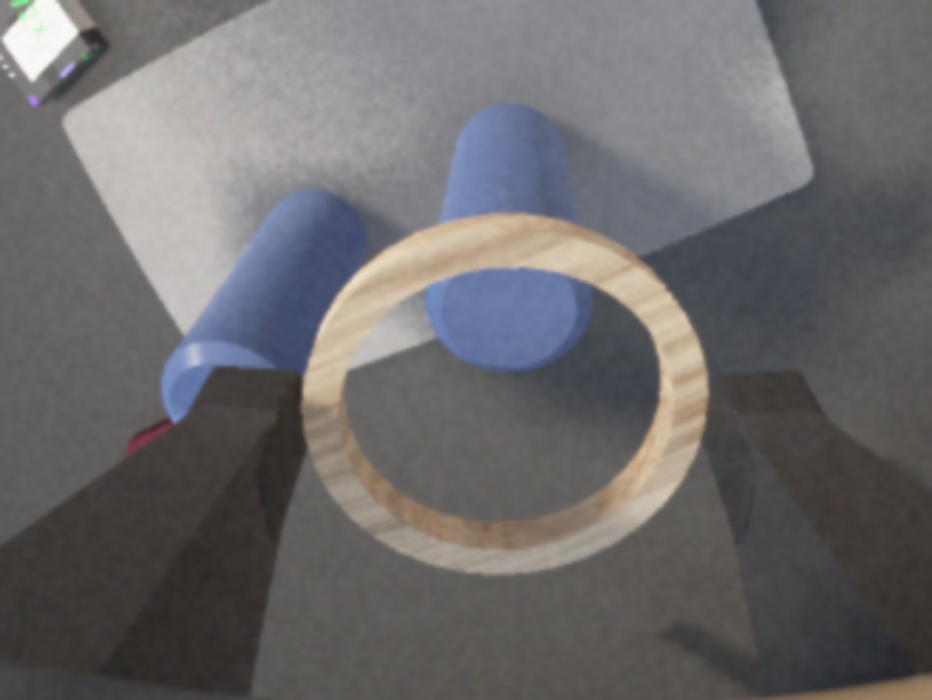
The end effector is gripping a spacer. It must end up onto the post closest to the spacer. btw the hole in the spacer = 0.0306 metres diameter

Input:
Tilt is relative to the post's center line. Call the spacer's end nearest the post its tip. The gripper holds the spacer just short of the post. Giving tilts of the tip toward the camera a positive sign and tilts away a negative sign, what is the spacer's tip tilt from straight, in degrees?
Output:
-5°

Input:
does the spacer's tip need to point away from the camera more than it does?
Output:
no

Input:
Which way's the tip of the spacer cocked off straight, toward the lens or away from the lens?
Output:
Away

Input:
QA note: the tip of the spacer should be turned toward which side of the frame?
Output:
Right

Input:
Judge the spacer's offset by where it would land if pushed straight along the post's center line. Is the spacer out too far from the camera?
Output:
Yes

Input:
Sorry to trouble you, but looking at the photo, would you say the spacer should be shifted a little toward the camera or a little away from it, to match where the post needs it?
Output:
toward

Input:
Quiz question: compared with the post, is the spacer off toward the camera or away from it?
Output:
Away from it
